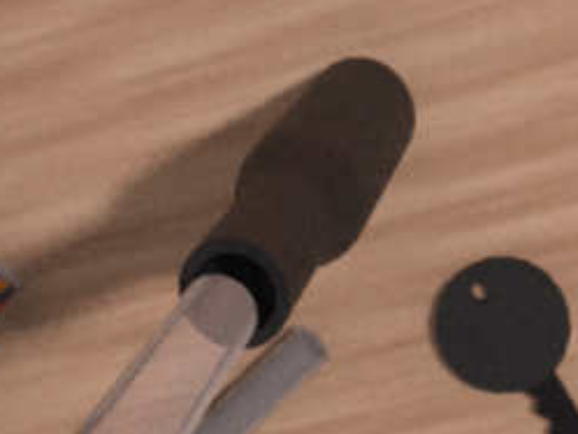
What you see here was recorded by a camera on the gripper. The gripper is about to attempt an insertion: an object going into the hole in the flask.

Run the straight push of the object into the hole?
Yes. It's lined up and straight, so guide it straight in.

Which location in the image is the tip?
(219,312)

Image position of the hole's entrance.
(234,294)

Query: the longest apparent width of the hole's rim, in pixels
88

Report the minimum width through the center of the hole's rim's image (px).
77

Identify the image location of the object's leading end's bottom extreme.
(223,349)

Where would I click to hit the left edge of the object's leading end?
(182,311)

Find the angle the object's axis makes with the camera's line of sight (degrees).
23

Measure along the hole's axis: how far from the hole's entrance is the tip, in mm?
7.7 mm

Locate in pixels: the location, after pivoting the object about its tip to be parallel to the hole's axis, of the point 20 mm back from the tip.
(179,369)

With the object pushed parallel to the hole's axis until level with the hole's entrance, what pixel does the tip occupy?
(233,293)

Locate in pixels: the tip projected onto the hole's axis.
(220,314)
